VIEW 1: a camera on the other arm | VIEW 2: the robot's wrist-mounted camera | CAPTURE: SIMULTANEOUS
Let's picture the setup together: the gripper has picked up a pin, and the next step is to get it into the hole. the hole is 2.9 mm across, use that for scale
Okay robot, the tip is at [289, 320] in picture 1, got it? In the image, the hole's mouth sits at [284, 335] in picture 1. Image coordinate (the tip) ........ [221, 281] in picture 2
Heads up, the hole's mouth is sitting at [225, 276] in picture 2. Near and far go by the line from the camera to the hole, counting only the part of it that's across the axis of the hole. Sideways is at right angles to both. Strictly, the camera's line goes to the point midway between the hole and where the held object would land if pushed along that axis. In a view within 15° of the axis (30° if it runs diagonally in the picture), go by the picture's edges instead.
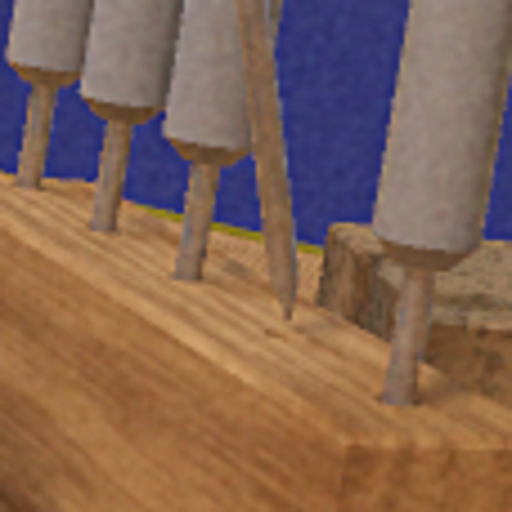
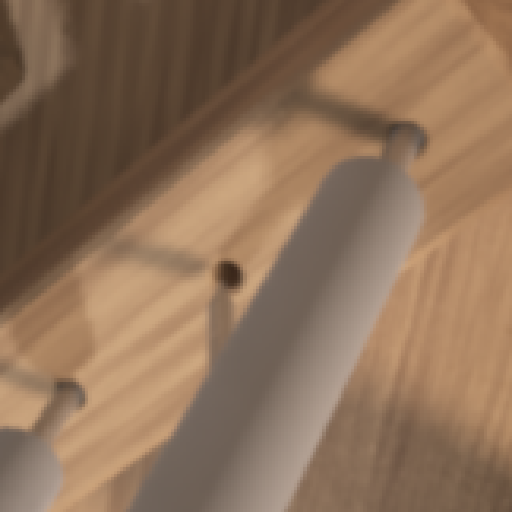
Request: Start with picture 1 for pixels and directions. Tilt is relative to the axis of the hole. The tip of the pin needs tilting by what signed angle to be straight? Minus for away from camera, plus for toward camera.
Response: +13°
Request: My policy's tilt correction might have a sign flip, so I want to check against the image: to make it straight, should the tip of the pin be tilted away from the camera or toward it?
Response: The tip should be tilted toward the camera.
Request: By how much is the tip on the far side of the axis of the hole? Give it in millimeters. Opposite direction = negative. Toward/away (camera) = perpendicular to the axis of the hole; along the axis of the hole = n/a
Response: -0.1
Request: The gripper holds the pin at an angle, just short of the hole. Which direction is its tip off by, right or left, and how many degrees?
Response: Right, 15 degrees
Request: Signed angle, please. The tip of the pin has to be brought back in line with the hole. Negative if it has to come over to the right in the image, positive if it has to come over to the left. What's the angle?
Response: 15°
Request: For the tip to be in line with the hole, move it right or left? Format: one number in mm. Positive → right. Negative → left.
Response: -0.2
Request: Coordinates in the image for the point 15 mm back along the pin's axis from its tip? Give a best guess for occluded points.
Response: [269, 153]
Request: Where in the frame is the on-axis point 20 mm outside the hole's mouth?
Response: [324, 101]
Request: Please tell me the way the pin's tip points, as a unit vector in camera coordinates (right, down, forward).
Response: [0.05, 0.95, 0.31]
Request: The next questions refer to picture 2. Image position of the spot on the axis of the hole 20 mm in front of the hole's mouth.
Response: [153, 390]
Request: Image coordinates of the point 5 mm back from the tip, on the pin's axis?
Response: [221, 318]
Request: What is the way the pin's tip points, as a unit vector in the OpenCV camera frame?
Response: [0.00, -0.72, 0.69]
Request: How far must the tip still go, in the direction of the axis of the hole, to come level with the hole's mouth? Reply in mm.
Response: 1.3 mm
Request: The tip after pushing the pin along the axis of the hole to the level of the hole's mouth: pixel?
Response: [225, 275]
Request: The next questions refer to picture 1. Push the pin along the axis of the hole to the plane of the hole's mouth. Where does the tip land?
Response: [286, 335]
